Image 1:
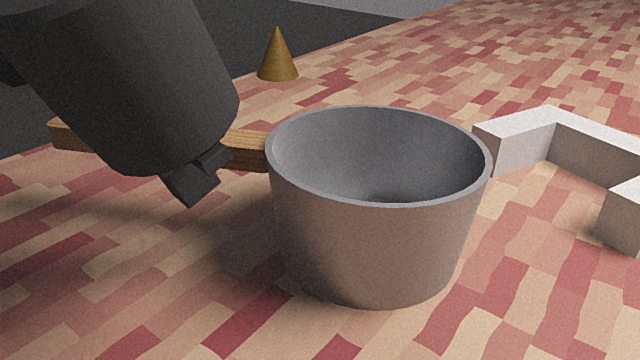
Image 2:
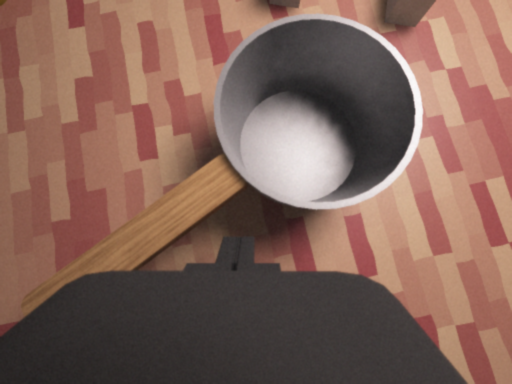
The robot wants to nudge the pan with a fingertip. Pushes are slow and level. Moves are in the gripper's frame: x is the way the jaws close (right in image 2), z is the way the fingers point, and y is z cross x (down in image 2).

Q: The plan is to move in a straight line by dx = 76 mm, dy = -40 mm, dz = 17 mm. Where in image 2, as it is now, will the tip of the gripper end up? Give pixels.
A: [368, 177]

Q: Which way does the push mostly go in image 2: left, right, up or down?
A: right

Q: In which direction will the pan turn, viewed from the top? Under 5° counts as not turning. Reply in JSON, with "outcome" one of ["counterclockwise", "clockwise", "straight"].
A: {"outcome": "counterclockwise"}

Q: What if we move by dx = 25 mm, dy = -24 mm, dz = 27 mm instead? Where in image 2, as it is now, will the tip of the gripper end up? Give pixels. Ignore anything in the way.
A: [279, 198]

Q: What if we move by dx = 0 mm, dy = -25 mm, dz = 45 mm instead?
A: [243, 190]
